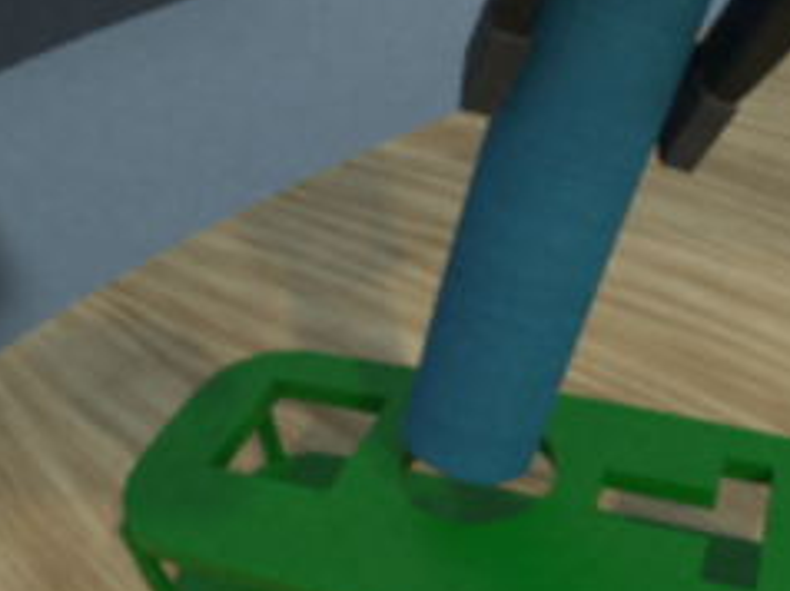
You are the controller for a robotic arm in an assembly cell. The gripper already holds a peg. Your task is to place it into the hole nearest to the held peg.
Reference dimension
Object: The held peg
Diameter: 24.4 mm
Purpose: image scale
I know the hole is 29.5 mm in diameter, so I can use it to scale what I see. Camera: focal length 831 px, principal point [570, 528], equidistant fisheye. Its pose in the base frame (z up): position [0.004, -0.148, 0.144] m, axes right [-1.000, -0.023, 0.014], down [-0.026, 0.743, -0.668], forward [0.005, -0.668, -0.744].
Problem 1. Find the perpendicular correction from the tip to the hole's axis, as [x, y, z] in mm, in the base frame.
[-1.1, -0.9, 0.0]
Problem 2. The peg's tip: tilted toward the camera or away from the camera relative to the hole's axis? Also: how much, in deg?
Toward, 7°
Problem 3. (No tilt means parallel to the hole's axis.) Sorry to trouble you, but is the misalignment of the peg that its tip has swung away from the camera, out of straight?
No
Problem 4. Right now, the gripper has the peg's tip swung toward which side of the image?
Left
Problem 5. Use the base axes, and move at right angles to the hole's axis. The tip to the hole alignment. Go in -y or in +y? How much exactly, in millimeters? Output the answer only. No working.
-y, 1 mm
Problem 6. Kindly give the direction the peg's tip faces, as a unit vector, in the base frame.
[0.30, 0.16, -0.94]
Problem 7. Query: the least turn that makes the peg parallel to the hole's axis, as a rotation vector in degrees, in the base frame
[-10, 18, 0]
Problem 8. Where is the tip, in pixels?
[468, 441]
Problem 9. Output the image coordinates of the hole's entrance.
[476, 465]
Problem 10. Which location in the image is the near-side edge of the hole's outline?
[482, 523]
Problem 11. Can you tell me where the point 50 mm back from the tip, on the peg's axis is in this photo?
[554, 178]
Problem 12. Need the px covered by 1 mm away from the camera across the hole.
3.7
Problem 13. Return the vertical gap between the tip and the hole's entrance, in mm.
7 mm
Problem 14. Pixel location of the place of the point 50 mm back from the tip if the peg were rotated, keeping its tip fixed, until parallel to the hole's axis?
[446, 182]
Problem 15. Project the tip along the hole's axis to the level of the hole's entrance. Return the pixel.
[470, 468]
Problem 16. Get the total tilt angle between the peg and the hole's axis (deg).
20°
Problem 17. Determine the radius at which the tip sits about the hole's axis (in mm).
1 mm
